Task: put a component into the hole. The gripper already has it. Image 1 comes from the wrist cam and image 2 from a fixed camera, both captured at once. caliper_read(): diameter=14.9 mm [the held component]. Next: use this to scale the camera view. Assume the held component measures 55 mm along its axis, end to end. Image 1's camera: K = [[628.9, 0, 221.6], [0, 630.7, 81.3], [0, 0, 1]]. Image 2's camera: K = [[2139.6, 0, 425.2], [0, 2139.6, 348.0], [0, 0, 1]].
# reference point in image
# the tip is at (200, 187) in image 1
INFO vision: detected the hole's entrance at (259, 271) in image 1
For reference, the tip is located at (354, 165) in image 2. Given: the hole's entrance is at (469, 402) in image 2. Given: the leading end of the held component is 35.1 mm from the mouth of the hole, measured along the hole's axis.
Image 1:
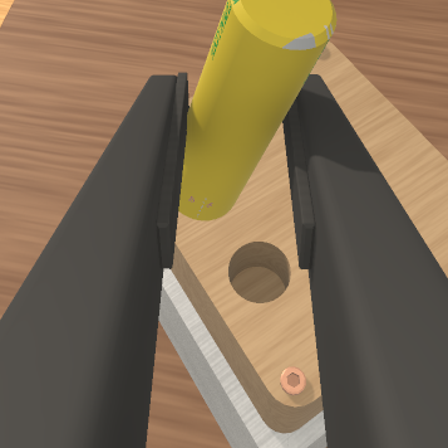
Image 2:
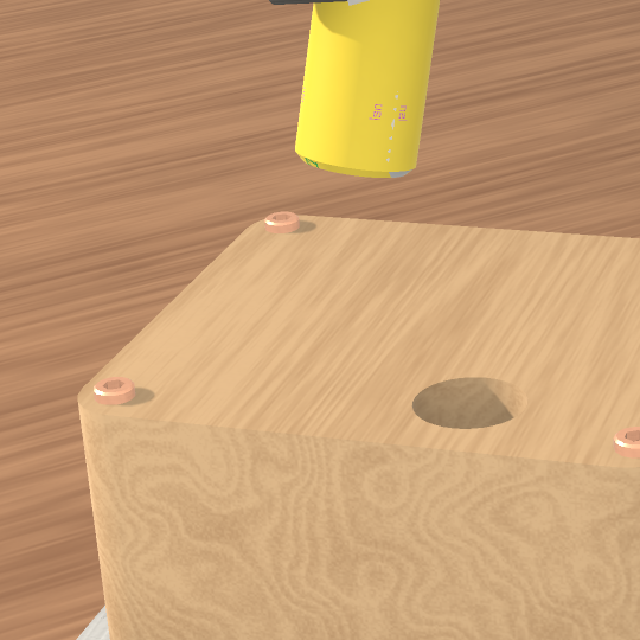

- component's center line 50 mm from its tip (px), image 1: (275, 24)
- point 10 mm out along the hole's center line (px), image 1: (260, 255)
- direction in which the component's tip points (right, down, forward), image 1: [-0.23, 0.58, 0.78]
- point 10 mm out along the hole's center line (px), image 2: (466, 332)
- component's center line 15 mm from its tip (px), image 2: (371, 43)
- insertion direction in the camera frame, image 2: [0.05, 0.91, 0.42]
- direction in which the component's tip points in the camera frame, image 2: [-0.14, 0.95, 0.26]
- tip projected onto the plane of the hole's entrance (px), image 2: (372, 422)
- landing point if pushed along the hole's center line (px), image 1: (207, 253)
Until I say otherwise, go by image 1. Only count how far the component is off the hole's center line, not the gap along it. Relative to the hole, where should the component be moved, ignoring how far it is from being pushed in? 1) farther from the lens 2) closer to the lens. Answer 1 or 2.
2
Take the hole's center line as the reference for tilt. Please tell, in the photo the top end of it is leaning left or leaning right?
right
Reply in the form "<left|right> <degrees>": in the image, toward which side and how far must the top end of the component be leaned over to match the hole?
left 15
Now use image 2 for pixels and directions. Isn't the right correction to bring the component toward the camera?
No
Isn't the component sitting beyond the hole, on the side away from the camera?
No
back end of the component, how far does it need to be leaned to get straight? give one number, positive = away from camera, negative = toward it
-9°
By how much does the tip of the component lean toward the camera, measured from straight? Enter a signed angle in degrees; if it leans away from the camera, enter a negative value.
9°
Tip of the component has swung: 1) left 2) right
1
